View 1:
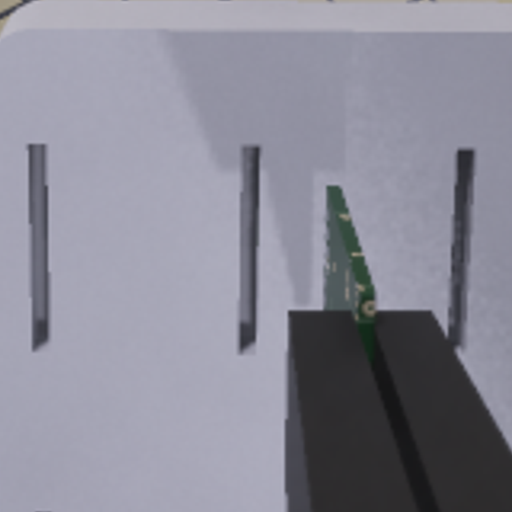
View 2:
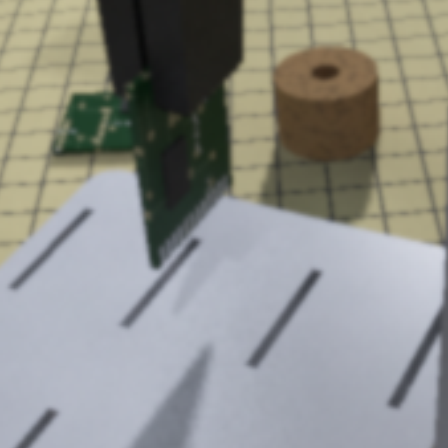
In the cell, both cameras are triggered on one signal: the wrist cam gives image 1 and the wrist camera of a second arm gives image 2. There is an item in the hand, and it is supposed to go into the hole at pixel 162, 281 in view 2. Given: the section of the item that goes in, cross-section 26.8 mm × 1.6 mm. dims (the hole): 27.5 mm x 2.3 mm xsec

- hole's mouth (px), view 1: (249, 252)
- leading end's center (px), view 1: (329, 296)
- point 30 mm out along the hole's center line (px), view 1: (250, 342)
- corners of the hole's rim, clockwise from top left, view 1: (241, 145), (260, 146), (256, 355), (238, 355)
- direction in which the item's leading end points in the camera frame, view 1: [0.00, -0.30, 0.95]
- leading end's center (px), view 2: (193, 225)
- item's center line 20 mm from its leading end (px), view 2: (183, 131)
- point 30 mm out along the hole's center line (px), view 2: (137, 149)
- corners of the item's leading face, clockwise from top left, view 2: (225, 183), (233, 185), (158, 271), (150, 269)
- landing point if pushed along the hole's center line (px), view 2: (204, 292)
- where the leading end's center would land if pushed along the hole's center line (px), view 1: (323, 251)
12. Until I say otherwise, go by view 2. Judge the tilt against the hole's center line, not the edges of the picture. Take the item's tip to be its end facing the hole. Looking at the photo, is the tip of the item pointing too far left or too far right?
It's pointing too far left.
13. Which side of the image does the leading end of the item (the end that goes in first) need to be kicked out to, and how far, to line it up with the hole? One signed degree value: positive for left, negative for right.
-2°
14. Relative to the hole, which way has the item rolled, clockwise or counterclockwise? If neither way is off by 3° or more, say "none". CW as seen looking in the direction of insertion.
none
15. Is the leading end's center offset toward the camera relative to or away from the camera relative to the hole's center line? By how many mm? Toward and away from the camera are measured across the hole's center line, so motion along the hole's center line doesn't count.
toward, 5.4 mm
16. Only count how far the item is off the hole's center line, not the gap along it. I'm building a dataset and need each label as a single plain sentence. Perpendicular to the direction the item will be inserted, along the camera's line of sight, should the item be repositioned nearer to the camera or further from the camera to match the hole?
It should be repositioned further from the camera.
